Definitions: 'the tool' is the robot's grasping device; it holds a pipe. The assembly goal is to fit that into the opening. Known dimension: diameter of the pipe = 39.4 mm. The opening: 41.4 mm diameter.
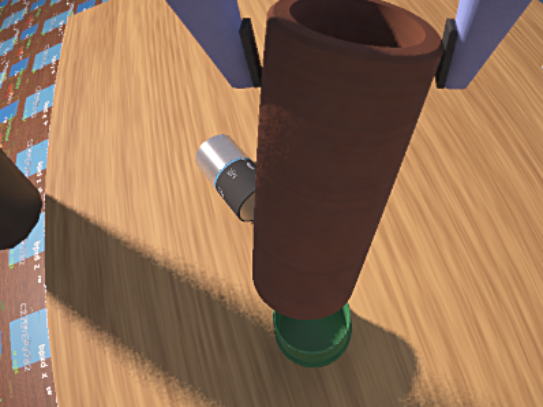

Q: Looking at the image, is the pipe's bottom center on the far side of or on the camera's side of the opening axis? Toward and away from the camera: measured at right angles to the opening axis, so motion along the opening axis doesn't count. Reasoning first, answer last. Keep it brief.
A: Bottom at (304, 274), opening at (311, 315)
Gap along the axis ≈ 80.2 mm
Pushed straight in, it lands at (310, 331)
Its miss has a component of 15.2 px towards the camera
Scale that way ≈ 1.71 px/mm
Offset = 15.2 / 1.71 = 8.9 mm
=> Camera's side

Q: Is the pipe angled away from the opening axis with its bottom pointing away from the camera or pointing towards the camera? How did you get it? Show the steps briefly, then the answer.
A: Bottom at (304, 274)
50 mm back along its center line: (323, 176)
If it were straight, that would be at (295, 203)
The difference has a component of 27.0 px away from the camera
At about 2.9 px/mm, that's 27.0 / 2.9 = 9.3 mm
Its rear end leans asin(9.3 / 50) = 11° that way, so its bottom points towards the camera
=> Towards

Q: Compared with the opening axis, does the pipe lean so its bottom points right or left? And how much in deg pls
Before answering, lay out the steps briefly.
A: Bottom at (304, 274)
50 mm back along its center line: (323, 176)
If it were straight, that would be at (295, 203)
The difference has a component of 31.2 px right
At about 3.55 px/mm, that's 31.2 / 3.55 = 8.8 mm
Its rear end leans asin(8.8 / 50) = 10° that way, so its bottom points left
=> Left, 10°
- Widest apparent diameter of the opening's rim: 73 px
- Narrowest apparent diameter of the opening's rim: 69 px
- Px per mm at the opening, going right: 1.8
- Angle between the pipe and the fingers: 19°
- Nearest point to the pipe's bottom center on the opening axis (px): (305, 253)
